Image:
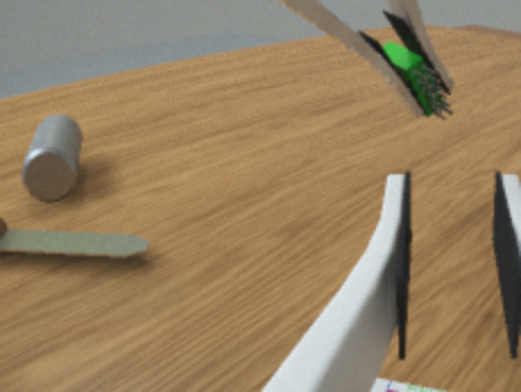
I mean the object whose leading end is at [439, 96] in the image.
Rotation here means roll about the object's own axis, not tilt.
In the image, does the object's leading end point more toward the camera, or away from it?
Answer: toward

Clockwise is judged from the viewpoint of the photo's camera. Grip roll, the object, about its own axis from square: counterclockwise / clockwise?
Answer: clockwise

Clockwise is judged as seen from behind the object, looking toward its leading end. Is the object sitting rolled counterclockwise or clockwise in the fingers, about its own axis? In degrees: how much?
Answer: 9° counterclockwise
